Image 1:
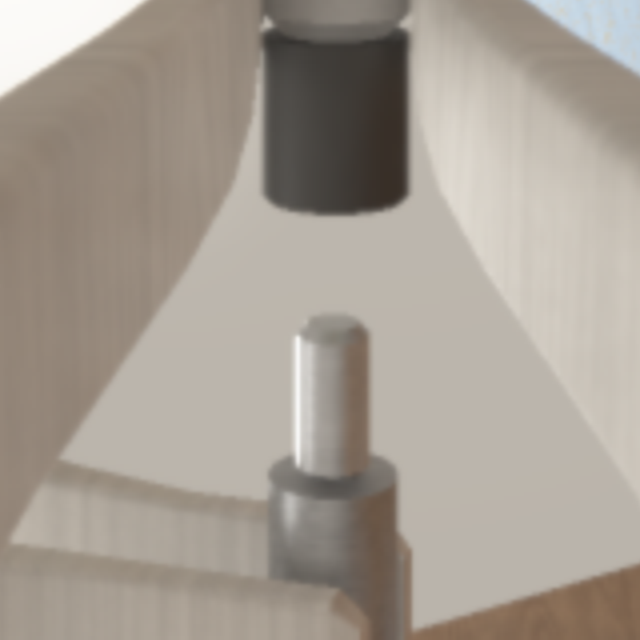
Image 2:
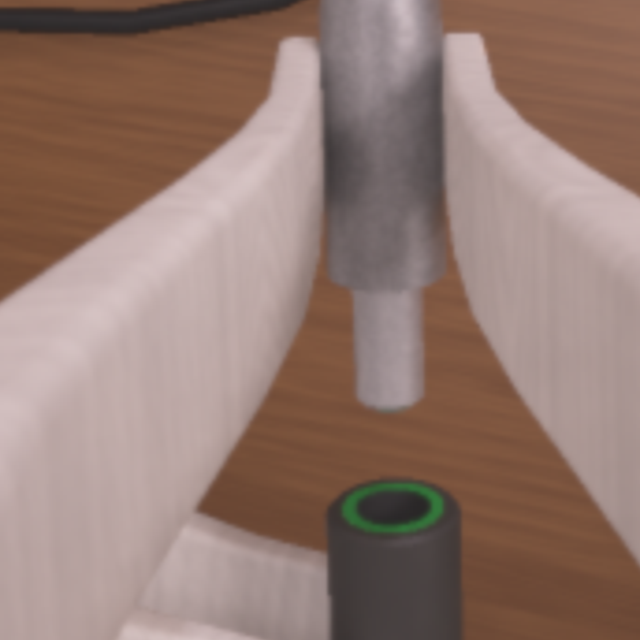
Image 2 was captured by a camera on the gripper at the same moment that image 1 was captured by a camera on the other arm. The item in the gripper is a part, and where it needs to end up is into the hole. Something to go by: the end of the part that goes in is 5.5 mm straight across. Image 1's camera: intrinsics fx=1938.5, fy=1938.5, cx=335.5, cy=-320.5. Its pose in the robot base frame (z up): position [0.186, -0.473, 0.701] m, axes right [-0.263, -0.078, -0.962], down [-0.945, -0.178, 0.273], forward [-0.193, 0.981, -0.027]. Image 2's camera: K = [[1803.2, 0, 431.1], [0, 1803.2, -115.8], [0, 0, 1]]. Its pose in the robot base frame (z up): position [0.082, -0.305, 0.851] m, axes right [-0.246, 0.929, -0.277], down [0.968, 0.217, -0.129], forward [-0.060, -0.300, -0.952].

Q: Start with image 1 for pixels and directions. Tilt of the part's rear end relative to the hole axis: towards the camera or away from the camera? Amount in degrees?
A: 0°
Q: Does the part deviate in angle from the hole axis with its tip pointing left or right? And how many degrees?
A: 0°
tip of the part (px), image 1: (333, 321)
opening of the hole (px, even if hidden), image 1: (336, 197)
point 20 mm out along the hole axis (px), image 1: (336, 473)
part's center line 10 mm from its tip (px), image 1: (333, 459)
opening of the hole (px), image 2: (393, 507)
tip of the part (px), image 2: (390, 402)
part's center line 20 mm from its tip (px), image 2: (384, 159)
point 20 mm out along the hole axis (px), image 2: (387, 269)
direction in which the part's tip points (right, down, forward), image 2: [0.02, 0.99, 0.15]
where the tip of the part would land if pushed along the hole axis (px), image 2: (392, 508)
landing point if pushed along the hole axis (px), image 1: (333, 197)
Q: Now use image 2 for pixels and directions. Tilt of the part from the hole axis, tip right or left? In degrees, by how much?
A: 0°
